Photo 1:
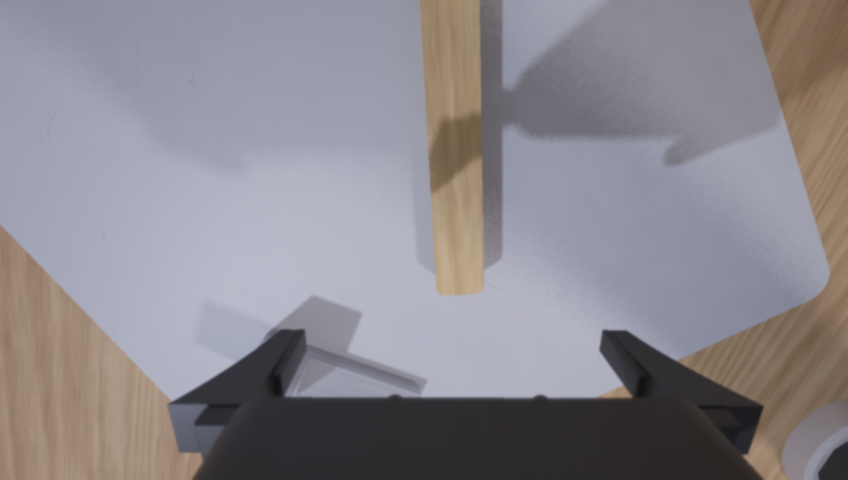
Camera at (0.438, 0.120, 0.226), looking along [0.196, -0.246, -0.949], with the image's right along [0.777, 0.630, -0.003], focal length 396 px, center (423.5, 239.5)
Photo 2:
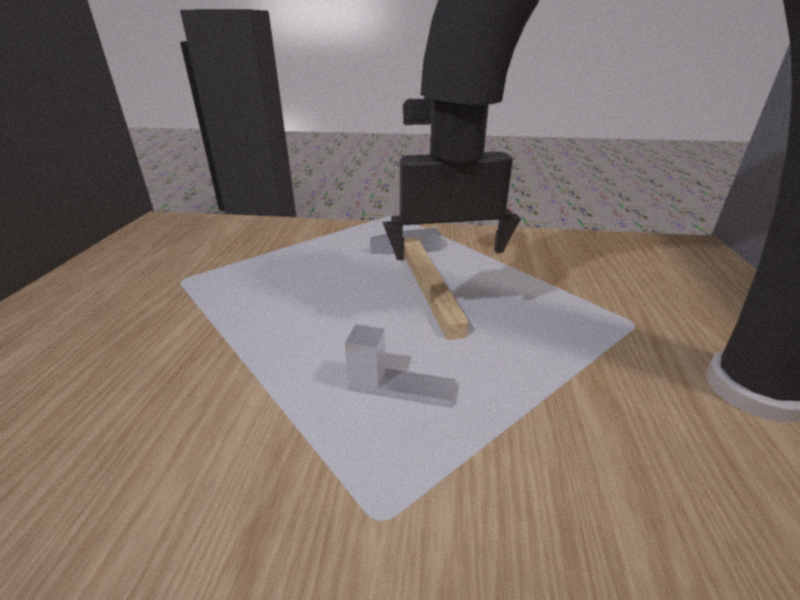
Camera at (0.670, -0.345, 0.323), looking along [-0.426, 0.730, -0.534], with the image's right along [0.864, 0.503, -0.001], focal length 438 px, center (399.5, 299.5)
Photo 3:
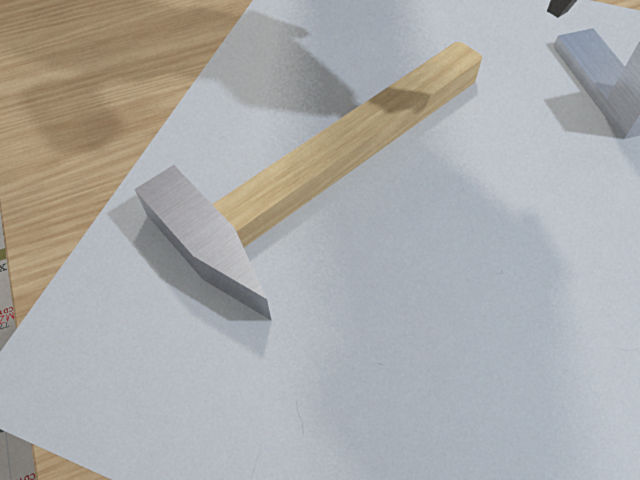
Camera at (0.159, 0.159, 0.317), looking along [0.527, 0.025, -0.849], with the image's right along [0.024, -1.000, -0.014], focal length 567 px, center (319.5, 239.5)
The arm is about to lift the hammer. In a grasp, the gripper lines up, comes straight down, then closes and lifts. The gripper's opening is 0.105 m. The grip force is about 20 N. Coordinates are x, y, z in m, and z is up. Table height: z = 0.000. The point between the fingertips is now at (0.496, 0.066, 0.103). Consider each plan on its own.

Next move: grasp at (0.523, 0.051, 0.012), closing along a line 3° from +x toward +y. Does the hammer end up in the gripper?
No

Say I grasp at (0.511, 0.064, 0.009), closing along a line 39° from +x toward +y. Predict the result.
It swings in the fingers, since they grip too far from its center of mass.

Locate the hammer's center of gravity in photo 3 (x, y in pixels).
(221, 221)

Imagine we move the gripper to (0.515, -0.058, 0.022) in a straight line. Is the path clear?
No

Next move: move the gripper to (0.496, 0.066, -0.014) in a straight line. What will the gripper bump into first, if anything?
The table
